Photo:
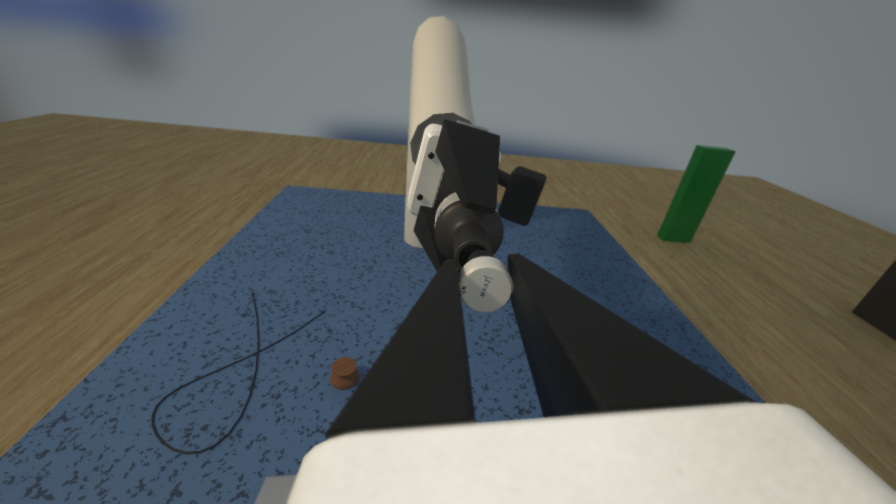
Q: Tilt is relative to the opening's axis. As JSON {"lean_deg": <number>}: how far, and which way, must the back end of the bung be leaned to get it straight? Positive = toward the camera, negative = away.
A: {"lean_deg": -3}
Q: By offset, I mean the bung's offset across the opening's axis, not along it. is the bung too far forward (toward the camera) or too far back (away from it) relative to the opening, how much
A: too far forward, 6 mm
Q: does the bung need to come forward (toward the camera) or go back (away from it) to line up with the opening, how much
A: back, 6 mm
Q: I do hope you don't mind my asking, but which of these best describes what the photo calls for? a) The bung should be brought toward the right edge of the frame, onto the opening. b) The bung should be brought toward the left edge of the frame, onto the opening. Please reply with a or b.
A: b
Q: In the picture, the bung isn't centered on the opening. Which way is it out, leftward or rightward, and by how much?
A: Rightward, 3 mm
